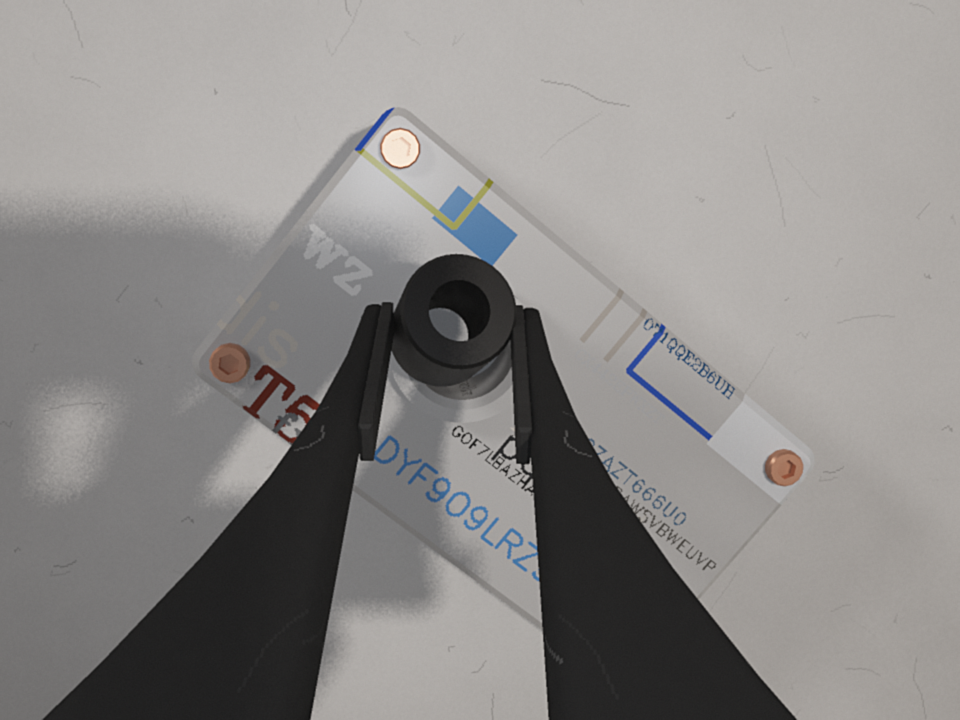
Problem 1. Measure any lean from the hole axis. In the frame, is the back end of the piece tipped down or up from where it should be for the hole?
up

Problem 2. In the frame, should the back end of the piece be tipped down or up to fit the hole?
down

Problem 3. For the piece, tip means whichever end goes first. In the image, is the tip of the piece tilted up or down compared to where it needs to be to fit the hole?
down

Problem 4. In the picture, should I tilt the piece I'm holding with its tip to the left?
No

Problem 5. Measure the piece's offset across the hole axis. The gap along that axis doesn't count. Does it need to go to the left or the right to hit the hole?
right

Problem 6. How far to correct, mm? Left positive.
-3.9 mm

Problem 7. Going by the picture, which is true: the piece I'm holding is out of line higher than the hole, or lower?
higher

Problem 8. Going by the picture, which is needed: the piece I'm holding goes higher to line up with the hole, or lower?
lower

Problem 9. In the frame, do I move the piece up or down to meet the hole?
down
